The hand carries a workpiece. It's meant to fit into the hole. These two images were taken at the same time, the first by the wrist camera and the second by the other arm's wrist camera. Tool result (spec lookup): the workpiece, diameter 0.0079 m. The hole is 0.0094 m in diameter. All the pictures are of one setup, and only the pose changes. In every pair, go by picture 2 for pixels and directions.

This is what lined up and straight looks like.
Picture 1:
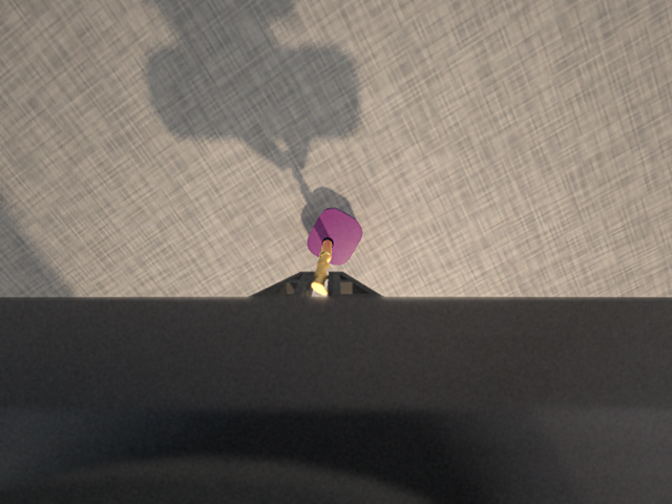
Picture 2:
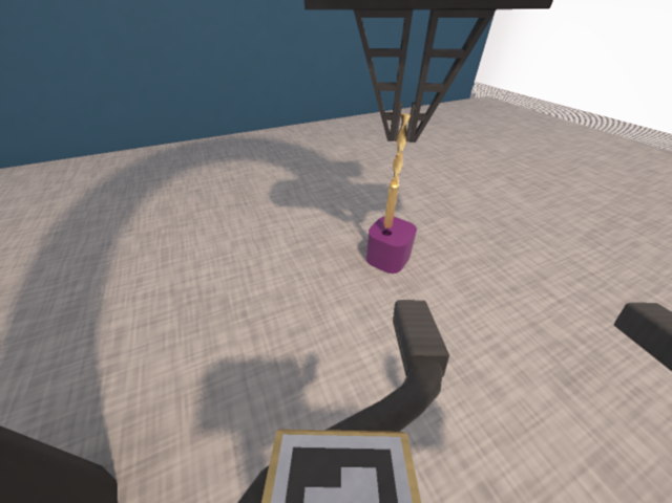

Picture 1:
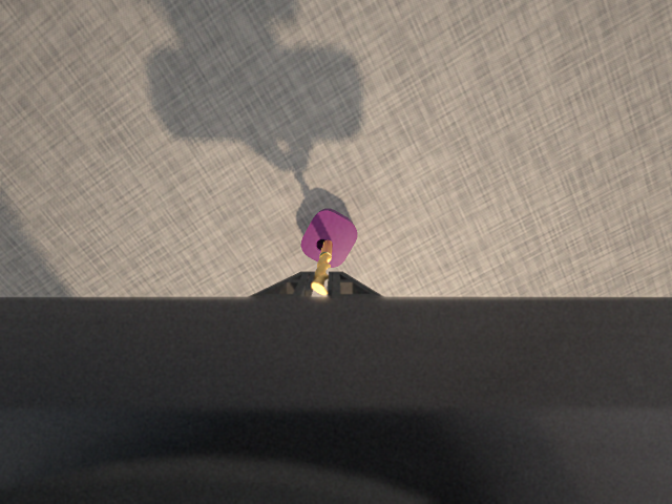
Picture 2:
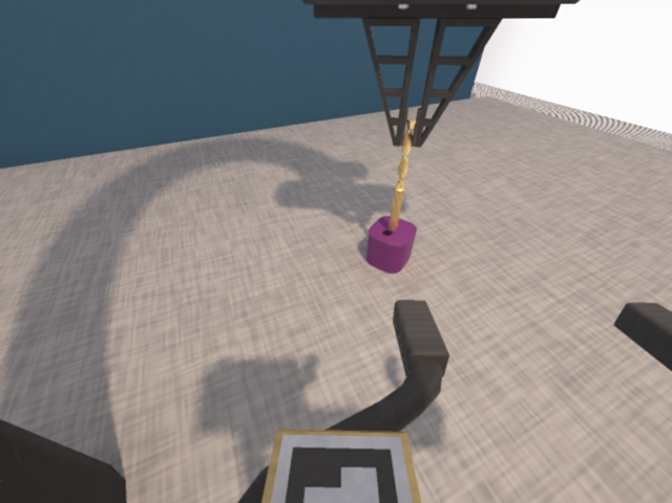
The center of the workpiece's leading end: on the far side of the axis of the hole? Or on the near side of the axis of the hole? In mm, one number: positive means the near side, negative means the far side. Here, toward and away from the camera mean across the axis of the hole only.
-1.6

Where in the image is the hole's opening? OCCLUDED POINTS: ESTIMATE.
[386, 232]

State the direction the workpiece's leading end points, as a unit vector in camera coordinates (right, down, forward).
[0.01, 0.73, 0.68]

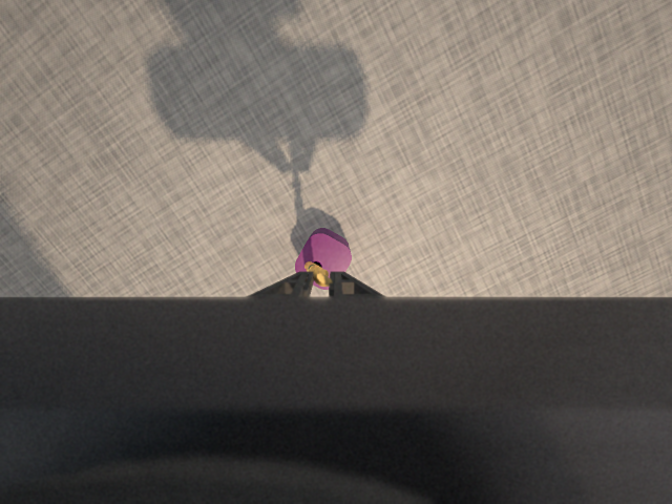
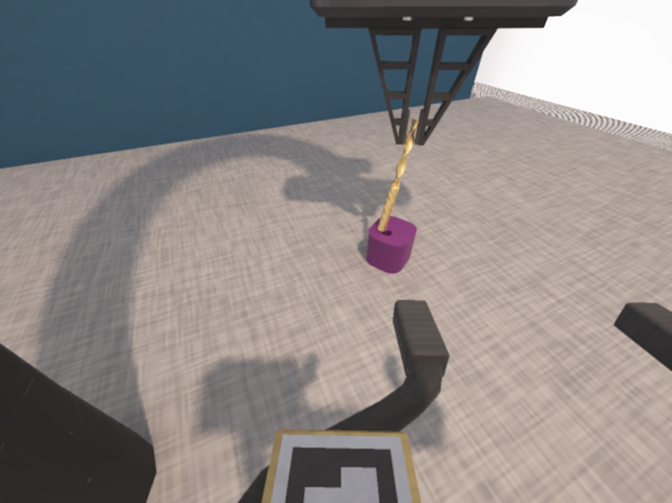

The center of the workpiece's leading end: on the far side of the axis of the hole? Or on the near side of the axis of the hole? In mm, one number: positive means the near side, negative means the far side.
-0.5

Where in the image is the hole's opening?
[386, 232]

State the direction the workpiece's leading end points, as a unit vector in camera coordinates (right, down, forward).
[-0.19, 0.84, 0.51]

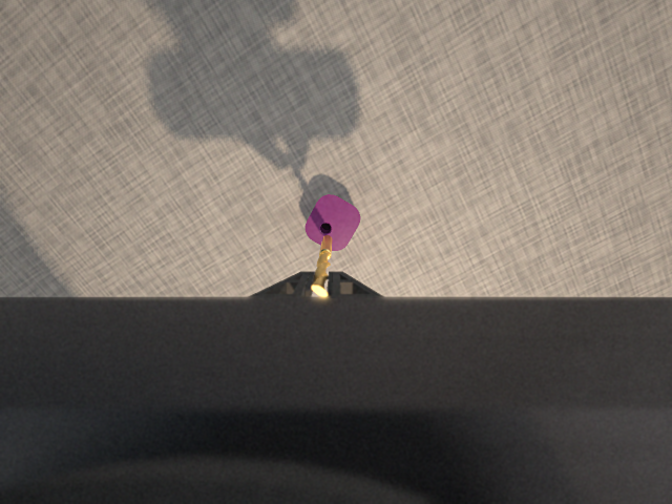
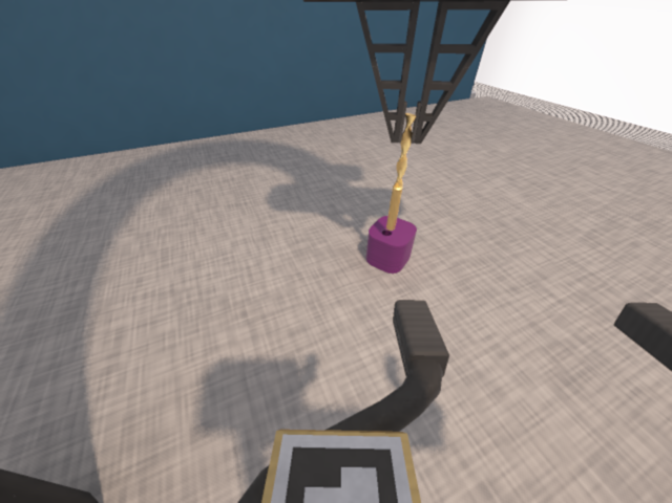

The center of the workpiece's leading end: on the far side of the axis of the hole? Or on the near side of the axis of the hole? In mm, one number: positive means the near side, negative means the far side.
7.4

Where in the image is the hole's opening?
[386, 232]

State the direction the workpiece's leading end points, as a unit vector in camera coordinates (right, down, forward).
[0.01, 0.70, 0.72]

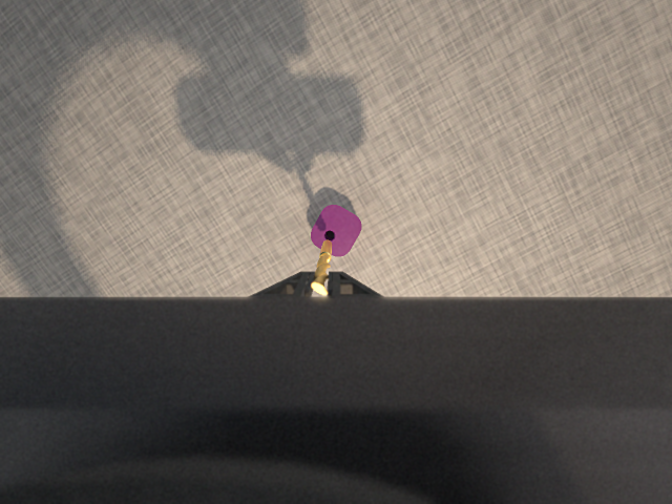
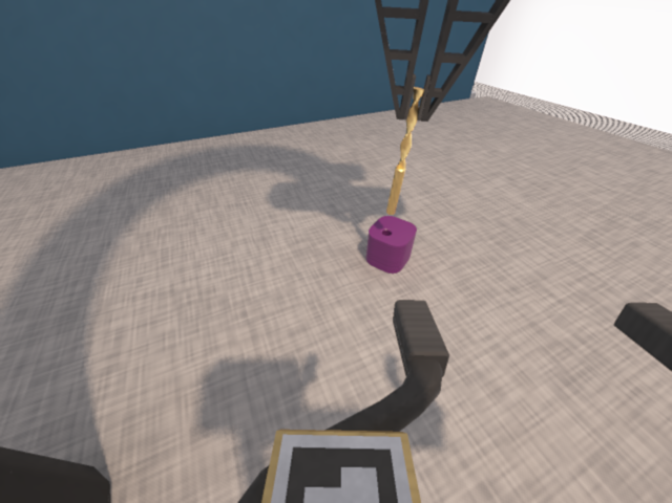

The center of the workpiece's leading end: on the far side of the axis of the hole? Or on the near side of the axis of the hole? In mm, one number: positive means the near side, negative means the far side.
4.9

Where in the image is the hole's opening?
[386, 232]

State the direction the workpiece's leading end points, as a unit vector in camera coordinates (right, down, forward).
[-0.03, 0.68, 0.74]

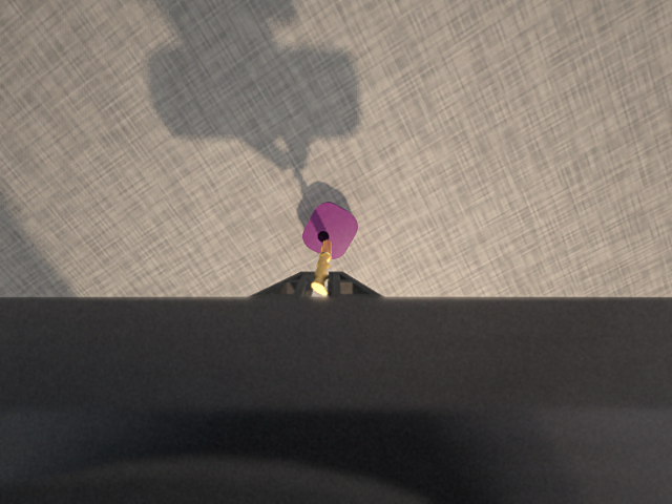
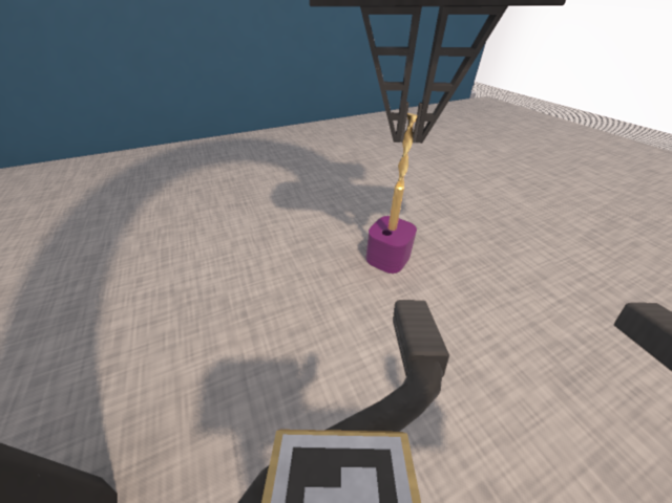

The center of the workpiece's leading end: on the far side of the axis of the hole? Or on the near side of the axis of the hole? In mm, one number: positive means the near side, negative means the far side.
4.5

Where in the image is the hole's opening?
[386, 232]

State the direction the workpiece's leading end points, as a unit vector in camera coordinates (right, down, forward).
[0.00, 0.73, 0.68]
